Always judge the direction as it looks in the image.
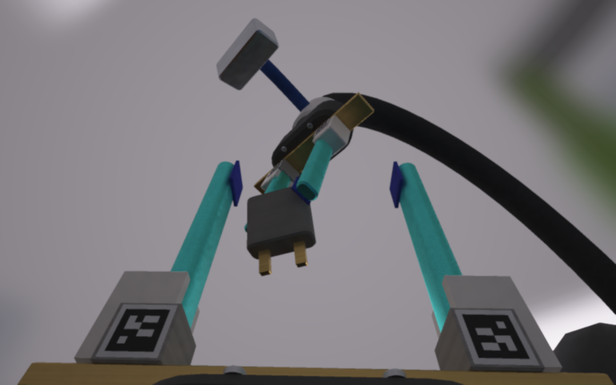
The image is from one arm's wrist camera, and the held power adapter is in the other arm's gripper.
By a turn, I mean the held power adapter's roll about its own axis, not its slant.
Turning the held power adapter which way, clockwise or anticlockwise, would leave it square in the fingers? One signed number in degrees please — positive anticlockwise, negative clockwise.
31

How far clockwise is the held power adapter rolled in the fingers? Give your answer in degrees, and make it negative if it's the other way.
31
